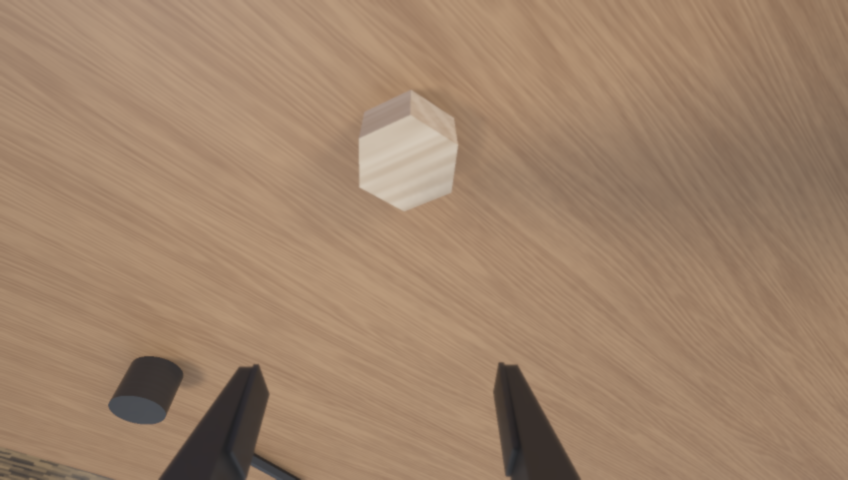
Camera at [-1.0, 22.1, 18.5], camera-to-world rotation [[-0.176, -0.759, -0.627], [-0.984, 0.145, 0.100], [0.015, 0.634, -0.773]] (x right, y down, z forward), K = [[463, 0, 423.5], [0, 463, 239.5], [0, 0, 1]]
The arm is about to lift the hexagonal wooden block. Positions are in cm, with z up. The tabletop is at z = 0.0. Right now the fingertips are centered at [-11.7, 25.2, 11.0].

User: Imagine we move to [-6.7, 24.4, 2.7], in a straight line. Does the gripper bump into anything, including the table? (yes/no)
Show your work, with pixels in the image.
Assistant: Path of the gripper's tip: [380, 377] to [380, 87]
Height above the table: 11.0 cm to 2.7 cm
Nothing is in the way.
Answer: no

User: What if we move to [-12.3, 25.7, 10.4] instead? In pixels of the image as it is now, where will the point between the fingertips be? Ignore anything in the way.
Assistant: [367, 375]

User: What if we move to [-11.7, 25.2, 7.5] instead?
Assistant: [386, 289]

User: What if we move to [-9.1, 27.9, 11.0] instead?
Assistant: [246, 331]

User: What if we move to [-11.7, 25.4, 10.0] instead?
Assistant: [372, 350]
